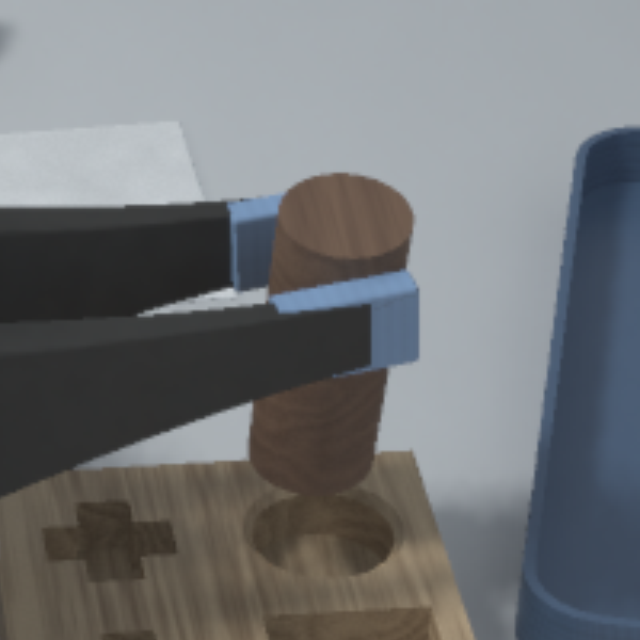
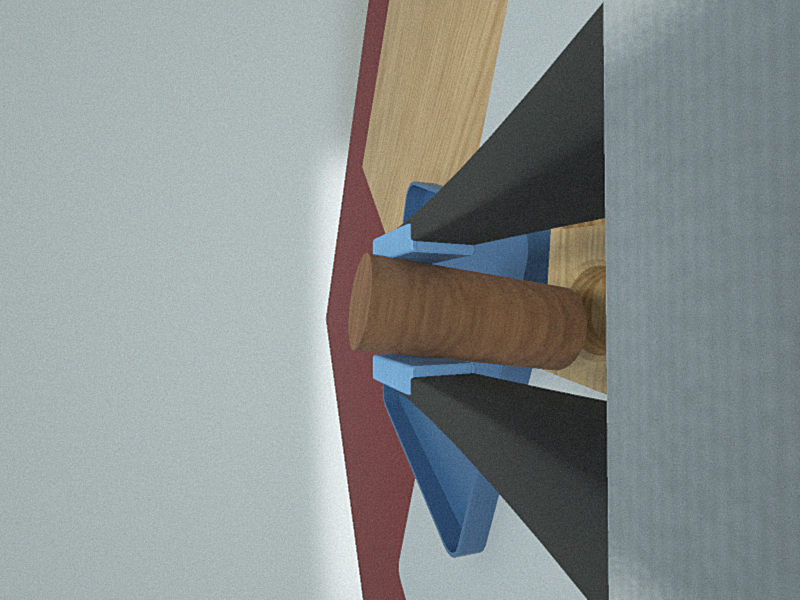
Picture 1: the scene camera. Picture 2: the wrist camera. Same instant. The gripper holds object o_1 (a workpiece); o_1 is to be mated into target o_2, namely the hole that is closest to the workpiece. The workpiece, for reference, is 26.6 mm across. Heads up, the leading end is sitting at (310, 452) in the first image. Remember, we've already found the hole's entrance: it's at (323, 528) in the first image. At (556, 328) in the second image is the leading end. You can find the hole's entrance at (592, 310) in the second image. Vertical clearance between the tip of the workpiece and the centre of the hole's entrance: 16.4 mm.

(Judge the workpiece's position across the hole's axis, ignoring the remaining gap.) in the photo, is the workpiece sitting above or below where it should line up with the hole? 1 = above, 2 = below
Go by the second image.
2
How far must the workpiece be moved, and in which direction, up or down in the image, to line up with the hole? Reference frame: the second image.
5.7 mm up
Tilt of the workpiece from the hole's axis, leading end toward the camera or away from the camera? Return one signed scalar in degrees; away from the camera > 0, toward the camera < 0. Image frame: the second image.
0
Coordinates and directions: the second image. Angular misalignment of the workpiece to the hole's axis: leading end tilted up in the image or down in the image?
down
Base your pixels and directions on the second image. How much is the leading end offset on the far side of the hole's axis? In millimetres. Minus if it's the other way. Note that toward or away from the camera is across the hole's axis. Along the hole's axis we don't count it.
-2.3
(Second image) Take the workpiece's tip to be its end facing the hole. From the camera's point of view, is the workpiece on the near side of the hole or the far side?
The near side.
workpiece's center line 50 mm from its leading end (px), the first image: (337, 270)
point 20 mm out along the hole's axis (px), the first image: (330, 452)
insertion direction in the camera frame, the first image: [0.05, 0.77, 0.64]
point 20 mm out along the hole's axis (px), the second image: (541, 310)
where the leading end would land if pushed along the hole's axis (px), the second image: (598, 327)
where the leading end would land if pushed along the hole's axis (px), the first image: (305, 514)
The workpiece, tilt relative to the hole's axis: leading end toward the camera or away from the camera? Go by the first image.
away
